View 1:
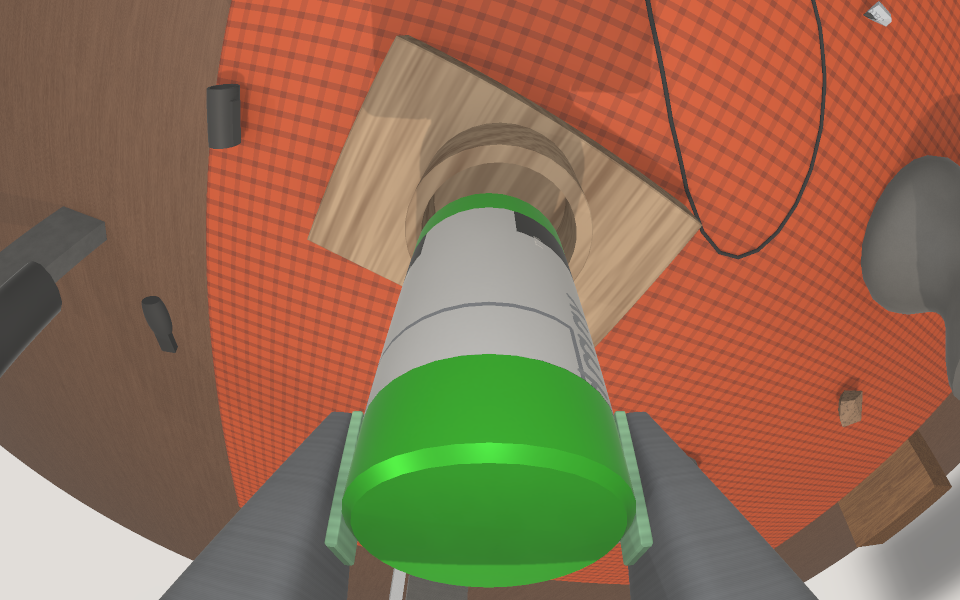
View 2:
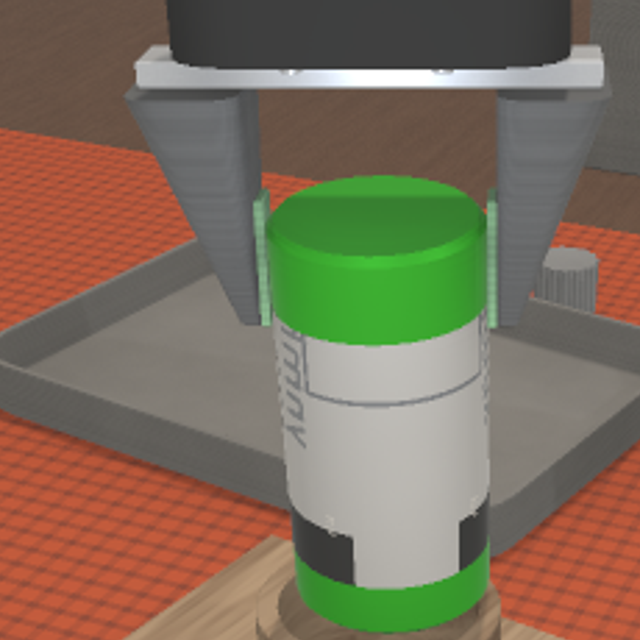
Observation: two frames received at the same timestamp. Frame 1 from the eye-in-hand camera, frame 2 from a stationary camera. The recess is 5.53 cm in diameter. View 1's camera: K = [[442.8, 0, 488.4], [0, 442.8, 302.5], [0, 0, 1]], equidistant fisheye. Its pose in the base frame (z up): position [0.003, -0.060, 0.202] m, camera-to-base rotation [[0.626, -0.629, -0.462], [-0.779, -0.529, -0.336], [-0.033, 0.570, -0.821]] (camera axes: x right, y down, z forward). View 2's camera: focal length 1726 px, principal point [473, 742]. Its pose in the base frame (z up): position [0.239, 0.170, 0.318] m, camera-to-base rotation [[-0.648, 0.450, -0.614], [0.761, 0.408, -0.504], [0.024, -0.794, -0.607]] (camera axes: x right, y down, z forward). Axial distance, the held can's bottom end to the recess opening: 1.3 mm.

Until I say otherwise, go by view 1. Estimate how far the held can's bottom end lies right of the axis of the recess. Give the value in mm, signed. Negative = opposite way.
-3
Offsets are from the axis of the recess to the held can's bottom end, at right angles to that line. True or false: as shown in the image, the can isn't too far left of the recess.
False
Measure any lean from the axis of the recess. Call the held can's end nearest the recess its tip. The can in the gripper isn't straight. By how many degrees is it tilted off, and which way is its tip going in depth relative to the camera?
2°, tip away from the camera
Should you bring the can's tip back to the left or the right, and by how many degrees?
The right, 2°
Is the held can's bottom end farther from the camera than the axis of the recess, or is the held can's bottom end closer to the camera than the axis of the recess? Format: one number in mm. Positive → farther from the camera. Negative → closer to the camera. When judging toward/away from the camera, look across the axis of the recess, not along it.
9
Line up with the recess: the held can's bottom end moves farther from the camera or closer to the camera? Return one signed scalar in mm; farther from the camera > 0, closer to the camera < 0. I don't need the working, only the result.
-9
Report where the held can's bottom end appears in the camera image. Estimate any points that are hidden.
[488, 261]
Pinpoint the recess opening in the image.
[498, 237]
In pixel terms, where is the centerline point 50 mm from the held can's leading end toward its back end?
[488, 349]
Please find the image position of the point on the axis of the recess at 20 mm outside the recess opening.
[497, 265]
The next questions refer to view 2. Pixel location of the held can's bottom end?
[393, 582]
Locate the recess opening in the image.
[378, 603]
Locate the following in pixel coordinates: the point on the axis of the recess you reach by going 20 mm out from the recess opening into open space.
[378, 540]
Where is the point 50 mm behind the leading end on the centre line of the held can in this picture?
[385, 421]
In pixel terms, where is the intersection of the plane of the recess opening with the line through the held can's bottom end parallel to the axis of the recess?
[393, 586]
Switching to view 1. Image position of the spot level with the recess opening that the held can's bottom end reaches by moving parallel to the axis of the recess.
[488, 259]
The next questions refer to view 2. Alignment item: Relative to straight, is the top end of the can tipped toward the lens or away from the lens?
The top end is tipped 2° toward the lens.
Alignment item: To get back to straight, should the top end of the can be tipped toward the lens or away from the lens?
The top end should be tipped 2° away from the lens.
